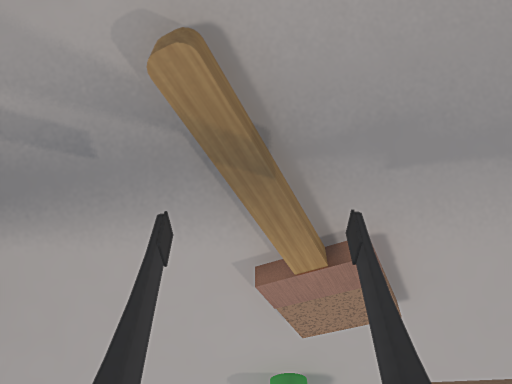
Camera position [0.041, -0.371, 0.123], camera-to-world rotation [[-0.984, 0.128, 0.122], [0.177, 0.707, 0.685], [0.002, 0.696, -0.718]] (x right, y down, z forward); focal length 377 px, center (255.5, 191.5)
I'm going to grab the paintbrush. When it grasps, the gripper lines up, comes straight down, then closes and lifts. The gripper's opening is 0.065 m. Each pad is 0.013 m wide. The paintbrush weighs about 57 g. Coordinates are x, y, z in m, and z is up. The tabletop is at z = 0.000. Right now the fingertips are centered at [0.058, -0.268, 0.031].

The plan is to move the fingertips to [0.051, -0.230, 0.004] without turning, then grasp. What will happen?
It's held firmly, and lifts cleanly.

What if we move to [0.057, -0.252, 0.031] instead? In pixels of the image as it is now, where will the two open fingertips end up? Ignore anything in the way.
[188, 248] and [352, 246]

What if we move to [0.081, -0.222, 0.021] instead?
[161, 275] and [297, 274]
